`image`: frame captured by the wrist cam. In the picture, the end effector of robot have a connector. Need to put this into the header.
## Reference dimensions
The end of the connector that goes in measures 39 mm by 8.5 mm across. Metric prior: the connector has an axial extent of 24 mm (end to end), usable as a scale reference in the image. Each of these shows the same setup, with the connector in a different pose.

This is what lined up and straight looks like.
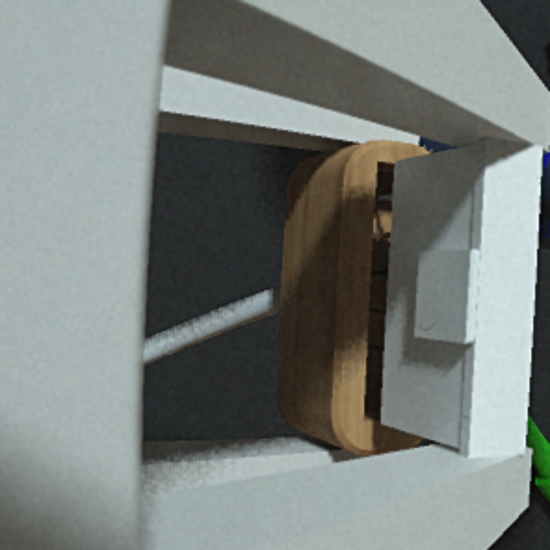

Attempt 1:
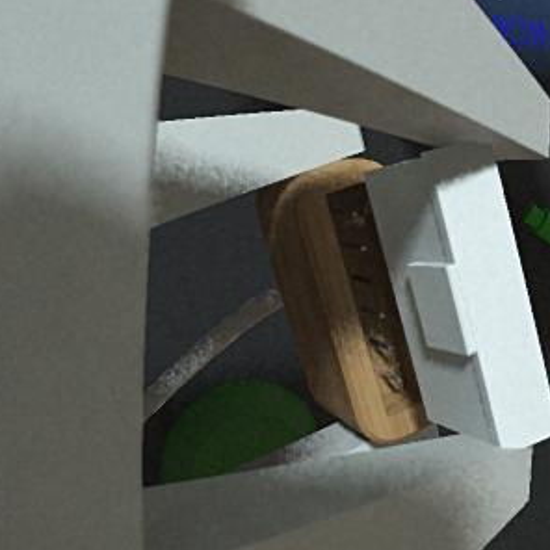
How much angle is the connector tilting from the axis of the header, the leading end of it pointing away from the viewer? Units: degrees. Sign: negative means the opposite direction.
+5.8

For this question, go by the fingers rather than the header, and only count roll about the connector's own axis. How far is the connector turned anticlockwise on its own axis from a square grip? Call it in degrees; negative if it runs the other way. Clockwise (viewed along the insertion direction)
+19.8

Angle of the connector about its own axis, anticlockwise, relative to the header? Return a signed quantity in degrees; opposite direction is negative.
-2.7

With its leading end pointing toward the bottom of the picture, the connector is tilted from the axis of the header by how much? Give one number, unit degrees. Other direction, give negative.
+4.4

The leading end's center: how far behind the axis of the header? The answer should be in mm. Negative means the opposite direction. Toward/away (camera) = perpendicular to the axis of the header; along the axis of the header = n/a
-1
